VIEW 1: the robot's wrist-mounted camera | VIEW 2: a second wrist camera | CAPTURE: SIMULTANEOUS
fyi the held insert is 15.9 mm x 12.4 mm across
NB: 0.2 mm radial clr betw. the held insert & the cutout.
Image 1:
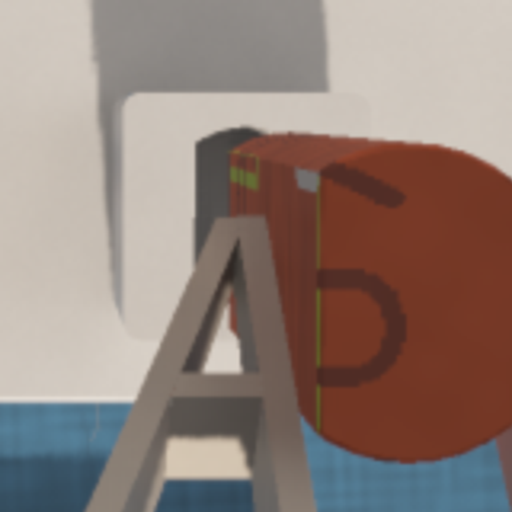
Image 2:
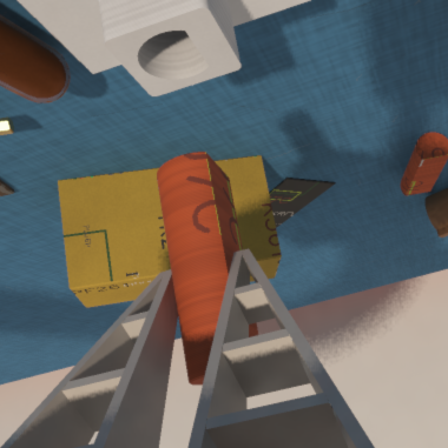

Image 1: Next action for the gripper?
It's lined up and straight, so slide it straight in.
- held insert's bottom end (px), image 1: (289, 239)
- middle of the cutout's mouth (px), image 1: (246, 216)
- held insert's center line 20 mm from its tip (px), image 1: (335, 264)
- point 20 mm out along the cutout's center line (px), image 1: (277, 232)
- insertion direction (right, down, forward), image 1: [0.00, -0.03, 1.00]
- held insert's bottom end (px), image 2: (196, 170)
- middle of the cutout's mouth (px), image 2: (177, 56)
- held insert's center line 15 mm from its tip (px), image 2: (209, 240)
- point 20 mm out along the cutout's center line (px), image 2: (191, 141)
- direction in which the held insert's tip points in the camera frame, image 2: [-0.20, -0.95, 0.25]
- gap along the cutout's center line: 26.6 mm
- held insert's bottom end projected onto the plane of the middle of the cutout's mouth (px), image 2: (177, 56)
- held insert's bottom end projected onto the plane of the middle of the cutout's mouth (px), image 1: (246, 216)

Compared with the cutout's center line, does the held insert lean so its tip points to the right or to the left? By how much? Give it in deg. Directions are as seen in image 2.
0°
